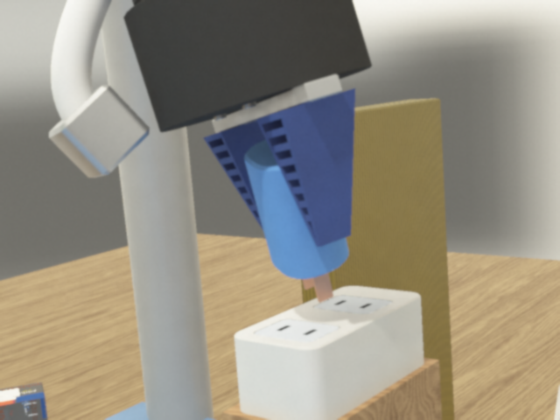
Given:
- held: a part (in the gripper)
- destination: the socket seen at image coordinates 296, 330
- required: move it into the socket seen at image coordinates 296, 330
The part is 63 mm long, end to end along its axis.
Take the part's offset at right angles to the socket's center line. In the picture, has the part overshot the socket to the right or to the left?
It has overshot to the right.
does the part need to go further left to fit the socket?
yes
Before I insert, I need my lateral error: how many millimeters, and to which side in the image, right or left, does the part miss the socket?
10 mm, right
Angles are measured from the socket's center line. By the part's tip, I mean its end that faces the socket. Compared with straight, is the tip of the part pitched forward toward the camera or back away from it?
The tip is pitched back away from the camera.
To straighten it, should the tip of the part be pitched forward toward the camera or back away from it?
The tip should be pitched forward toward the camera.
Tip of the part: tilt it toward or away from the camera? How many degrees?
Toward, 16.6°
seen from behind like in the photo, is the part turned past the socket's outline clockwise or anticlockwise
clockwise
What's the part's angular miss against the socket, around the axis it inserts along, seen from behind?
30.8 degrees clockwise
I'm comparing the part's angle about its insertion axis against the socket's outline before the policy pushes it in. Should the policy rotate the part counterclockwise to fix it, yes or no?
Yes.
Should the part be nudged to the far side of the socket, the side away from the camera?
No
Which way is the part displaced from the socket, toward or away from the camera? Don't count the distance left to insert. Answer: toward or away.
away
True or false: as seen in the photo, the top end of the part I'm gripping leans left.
True
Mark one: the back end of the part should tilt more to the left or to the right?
right
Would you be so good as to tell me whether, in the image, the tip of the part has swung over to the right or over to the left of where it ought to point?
It has swung 8.7° over to the right.
